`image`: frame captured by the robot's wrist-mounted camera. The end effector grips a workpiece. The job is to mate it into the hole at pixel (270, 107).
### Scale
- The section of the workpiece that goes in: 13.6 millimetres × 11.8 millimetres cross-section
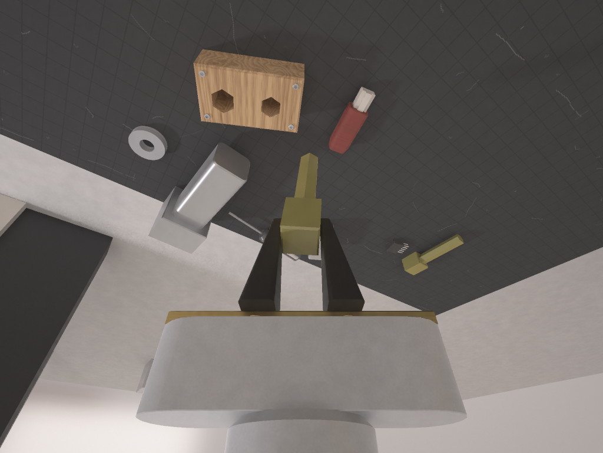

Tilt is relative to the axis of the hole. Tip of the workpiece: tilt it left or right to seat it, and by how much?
Left by 5°
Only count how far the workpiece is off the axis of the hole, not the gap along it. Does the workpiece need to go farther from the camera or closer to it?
Closer to the camera, by 16 mm.
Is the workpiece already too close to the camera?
No
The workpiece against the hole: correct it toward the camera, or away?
toward the camera
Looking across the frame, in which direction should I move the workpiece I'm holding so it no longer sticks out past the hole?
To the left.
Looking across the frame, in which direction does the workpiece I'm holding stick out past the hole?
To the right.
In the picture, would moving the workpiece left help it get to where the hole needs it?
Yes
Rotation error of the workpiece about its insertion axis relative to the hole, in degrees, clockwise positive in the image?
-8
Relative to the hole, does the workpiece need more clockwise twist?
Yes.
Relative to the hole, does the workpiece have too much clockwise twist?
No.
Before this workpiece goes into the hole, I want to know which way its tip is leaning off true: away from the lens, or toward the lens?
Away from the lens
